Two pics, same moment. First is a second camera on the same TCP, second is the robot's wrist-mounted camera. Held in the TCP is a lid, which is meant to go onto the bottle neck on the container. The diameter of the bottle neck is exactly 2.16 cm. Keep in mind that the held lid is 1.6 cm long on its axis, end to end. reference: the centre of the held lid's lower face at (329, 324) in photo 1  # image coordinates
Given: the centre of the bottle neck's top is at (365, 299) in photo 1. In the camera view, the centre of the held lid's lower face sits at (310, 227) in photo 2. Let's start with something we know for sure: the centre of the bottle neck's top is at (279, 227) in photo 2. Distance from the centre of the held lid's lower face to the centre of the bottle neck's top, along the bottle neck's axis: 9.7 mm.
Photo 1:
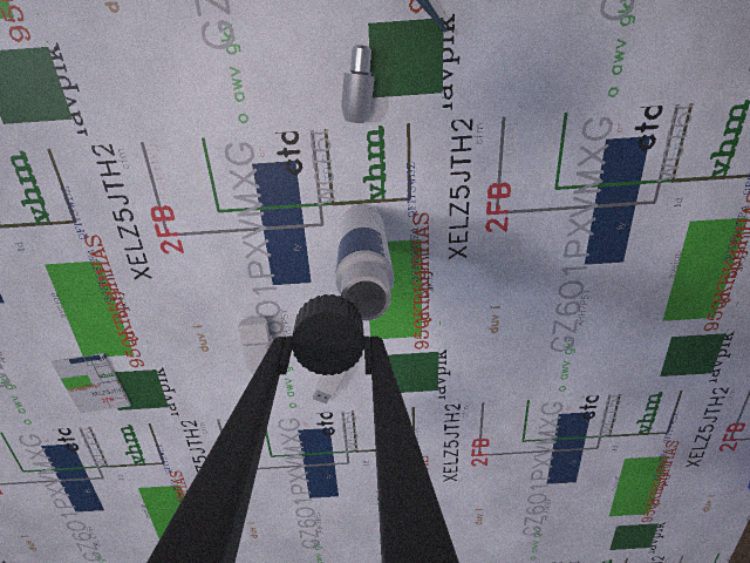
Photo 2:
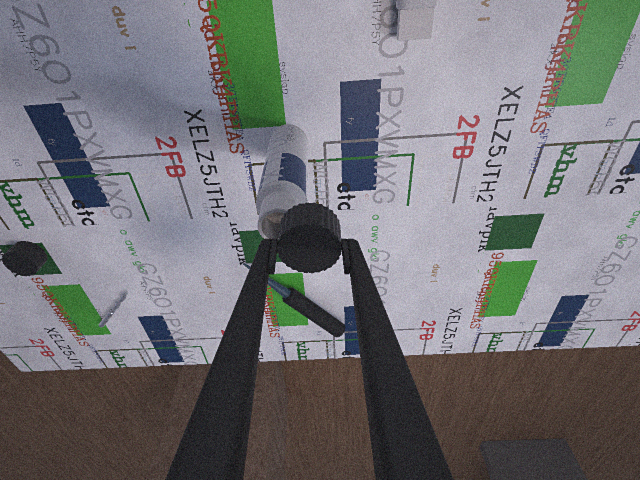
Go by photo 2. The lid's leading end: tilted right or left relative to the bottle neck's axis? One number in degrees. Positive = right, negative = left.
1
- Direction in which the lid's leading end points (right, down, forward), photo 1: [-0.04, -0.39, 0.92]
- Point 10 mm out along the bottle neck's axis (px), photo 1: (366, 310)
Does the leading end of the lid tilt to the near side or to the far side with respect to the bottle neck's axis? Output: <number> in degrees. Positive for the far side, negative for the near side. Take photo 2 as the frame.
-2
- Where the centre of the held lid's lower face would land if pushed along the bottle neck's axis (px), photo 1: (330, 313)
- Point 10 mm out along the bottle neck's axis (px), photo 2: (277, 239)
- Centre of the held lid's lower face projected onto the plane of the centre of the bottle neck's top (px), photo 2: (310, 216)
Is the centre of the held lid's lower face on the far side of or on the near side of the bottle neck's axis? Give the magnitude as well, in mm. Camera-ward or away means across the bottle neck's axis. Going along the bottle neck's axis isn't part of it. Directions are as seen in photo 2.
Near side, 7.8 mm
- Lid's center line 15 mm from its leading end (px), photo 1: (328, 343)
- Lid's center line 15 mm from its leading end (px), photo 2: (309, 248)
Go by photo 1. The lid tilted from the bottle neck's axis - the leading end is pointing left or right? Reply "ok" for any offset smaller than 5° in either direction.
ok
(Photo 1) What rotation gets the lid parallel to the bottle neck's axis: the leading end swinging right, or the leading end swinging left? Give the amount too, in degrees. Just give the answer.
Right, 1°
